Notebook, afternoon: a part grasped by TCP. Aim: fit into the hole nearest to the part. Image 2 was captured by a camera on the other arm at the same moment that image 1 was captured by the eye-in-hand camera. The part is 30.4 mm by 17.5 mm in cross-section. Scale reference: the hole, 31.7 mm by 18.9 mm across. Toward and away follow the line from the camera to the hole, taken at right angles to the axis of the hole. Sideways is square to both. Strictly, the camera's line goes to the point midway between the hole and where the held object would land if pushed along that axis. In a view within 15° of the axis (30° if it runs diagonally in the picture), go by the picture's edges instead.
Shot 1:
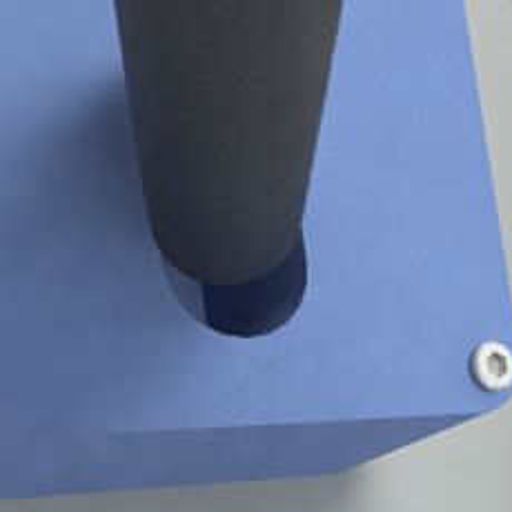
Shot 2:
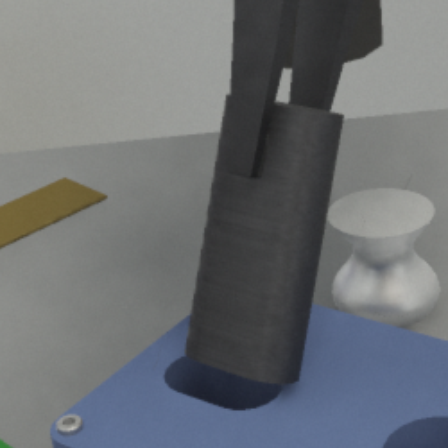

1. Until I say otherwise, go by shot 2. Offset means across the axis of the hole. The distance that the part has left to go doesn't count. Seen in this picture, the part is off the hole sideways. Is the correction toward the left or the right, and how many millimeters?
Toward the left, 5 mm
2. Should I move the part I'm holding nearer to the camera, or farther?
I should move it farther.
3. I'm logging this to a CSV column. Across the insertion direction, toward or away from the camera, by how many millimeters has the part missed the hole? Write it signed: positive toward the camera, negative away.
1
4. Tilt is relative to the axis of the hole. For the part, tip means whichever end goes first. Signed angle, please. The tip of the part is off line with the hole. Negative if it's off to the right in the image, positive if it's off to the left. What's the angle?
16°
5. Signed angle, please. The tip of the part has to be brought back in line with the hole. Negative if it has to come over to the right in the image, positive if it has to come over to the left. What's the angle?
-16°
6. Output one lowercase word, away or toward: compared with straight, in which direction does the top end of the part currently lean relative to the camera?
away
